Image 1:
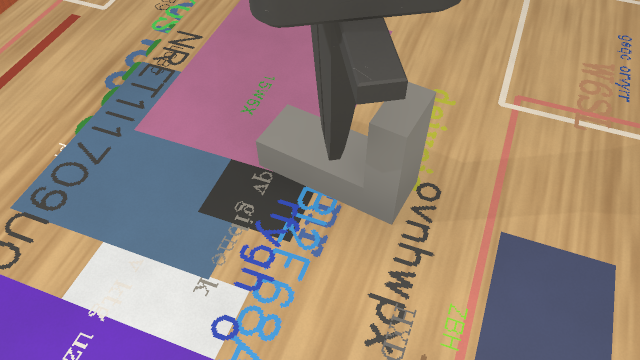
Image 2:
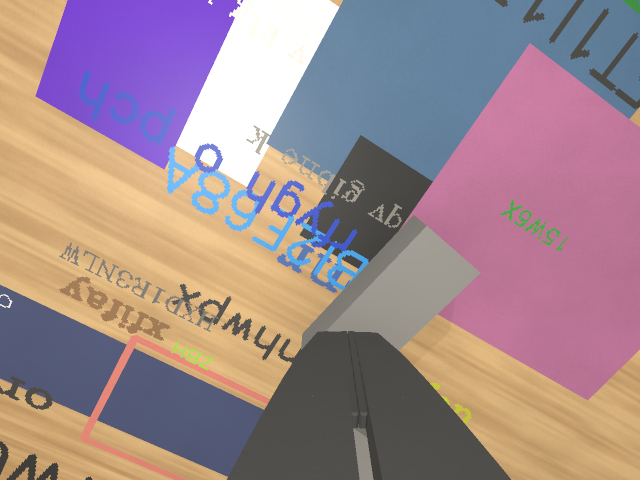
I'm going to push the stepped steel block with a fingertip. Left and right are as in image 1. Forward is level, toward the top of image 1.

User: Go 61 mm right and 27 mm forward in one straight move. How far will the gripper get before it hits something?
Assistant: About 12 mm
